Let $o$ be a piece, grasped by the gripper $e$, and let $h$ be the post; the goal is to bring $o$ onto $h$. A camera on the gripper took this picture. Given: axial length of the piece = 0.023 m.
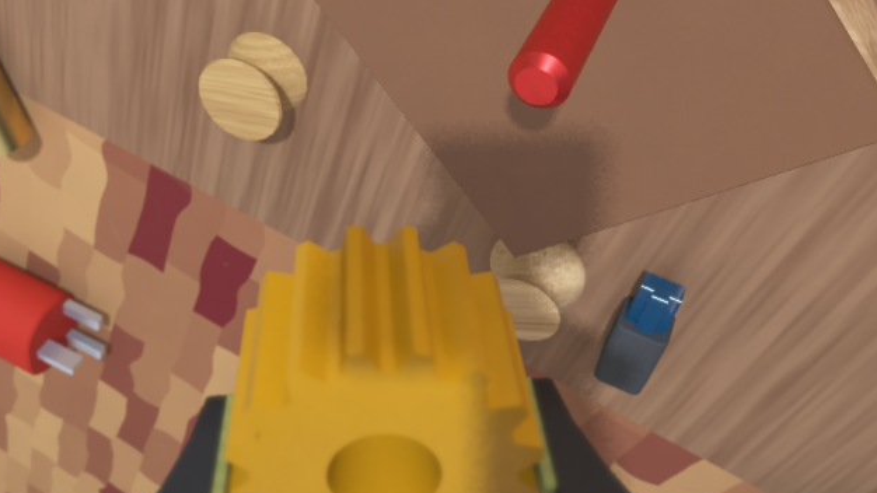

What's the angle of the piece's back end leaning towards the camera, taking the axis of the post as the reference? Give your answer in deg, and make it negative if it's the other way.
+19
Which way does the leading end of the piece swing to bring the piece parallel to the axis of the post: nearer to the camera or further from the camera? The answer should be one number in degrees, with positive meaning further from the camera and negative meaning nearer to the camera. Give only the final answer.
-19
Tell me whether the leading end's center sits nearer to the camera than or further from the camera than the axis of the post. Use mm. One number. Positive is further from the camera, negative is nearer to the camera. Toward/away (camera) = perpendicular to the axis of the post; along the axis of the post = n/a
-4
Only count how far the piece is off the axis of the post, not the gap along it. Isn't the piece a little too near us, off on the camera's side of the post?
Yes
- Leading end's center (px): (378,336)
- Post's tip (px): (535,86)
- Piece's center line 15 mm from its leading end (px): (381,423)
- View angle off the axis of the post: 36°
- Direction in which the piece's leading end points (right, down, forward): [-0.02, -0.50, 0.87]
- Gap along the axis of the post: 67 mm
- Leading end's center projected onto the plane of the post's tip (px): (536,64)
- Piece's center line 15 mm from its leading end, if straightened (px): (323,429)
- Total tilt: 28°
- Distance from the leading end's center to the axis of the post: 5 mm
